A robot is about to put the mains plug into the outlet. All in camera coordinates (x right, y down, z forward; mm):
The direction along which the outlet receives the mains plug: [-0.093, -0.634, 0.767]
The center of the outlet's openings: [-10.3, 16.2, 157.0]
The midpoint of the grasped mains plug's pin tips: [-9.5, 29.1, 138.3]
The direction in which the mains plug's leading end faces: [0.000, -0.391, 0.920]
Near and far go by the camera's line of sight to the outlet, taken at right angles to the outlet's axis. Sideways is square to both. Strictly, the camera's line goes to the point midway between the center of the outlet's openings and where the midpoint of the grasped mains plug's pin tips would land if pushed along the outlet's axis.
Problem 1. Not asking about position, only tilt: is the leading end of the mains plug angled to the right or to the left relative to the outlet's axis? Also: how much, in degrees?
5° right

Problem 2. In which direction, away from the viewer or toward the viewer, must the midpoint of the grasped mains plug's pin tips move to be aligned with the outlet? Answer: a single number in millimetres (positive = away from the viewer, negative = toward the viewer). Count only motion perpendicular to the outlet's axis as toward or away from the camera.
2.0

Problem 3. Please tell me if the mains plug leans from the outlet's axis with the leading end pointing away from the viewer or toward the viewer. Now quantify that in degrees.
17° away

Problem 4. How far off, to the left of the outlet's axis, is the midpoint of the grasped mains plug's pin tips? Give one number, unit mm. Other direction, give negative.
1.4
